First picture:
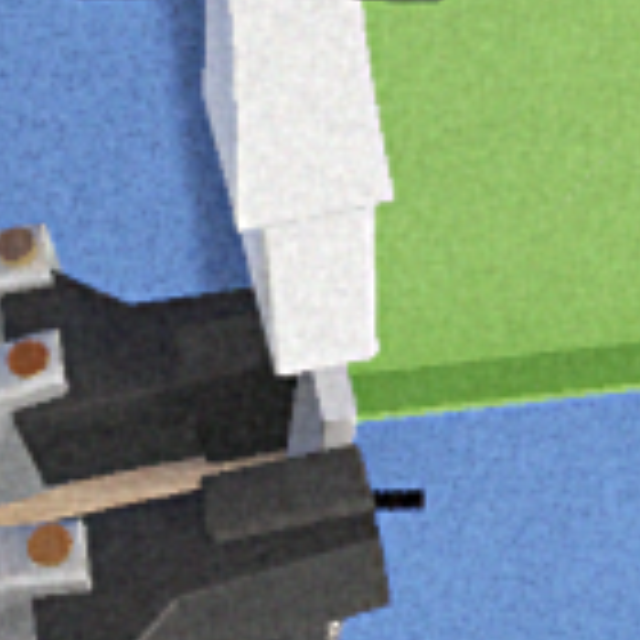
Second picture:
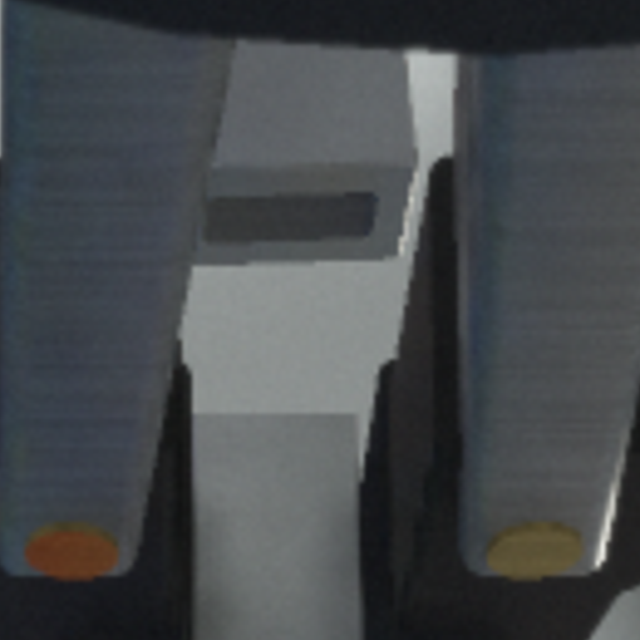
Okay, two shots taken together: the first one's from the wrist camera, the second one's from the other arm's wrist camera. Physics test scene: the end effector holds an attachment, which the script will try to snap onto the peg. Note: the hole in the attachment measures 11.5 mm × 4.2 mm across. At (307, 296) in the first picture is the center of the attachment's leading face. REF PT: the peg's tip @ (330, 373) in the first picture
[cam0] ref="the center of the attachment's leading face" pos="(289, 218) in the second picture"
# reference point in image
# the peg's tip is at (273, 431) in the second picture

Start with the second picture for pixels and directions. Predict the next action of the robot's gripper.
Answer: Tilt the attachment's rear end 3.2 degrees to the right and 7.3 degrees further from the camera, pivoting on its leading end. Shift the attachment 1.3 mm to the left and 3.6 mm further from the camera. Then slide it straight on.
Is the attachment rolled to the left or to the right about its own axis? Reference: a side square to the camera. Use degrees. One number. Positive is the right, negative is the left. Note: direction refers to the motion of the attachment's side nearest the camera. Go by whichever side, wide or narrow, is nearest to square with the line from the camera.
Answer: 8.4
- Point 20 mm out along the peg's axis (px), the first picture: (352, 248)
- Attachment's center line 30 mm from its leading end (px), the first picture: (288, 53)
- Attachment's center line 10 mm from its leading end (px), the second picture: (278, 96)
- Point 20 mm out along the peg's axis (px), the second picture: (270, 207)
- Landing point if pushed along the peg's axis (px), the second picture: (292, 389)
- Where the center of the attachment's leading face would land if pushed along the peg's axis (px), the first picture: (294, 386)
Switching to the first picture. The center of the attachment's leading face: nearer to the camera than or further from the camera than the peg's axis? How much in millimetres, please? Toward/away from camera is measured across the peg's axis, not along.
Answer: Nearer, 2.2 mm
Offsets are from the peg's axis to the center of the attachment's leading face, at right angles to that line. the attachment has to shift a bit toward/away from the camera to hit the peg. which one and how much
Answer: away, 2.2 mm
